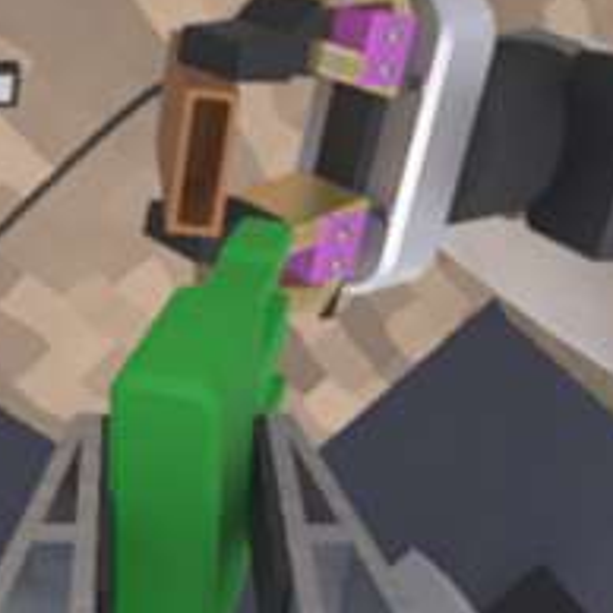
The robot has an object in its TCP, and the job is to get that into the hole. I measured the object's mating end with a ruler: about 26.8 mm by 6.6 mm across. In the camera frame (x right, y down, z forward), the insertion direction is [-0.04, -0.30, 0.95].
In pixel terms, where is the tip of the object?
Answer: [265, 306]
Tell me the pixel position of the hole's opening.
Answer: [203, 164]
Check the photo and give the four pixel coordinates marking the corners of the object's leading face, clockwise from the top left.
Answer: [243, 218], [294, 223], [286, 392], [238, 384]
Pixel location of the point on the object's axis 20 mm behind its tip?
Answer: [232, 380]
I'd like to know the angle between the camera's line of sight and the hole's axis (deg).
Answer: 19.9
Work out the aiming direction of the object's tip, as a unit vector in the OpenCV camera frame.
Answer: [0.29, -0.25, 0.92]
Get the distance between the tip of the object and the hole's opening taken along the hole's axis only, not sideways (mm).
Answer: 69.9
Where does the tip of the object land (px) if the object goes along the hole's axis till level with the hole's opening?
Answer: [213, 143]
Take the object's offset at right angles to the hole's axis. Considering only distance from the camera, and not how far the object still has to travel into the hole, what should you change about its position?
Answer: Move it farther from the camera
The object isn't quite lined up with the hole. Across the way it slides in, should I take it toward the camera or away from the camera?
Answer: away
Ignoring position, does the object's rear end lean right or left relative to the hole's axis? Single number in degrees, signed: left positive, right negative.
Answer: 17.7
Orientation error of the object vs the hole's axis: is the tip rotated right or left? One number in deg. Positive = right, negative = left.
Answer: 17.7
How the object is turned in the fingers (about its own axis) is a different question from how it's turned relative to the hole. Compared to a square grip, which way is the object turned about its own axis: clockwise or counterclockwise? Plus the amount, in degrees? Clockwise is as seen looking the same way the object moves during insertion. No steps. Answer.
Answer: 0.3 degrees counterclockwise
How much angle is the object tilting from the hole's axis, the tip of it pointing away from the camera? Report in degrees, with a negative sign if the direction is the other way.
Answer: 8.1
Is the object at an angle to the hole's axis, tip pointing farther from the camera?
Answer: Yes
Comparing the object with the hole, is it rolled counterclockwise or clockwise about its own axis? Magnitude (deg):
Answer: 7.3 degrees counterclockwise
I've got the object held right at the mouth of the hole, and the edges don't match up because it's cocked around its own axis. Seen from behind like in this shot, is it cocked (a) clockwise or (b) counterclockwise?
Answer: b
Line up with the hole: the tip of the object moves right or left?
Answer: Left
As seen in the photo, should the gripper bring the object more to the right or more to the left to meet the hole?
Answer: It should bring it more to the left.
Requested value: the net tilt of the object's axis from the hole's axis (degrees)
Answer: 19.4
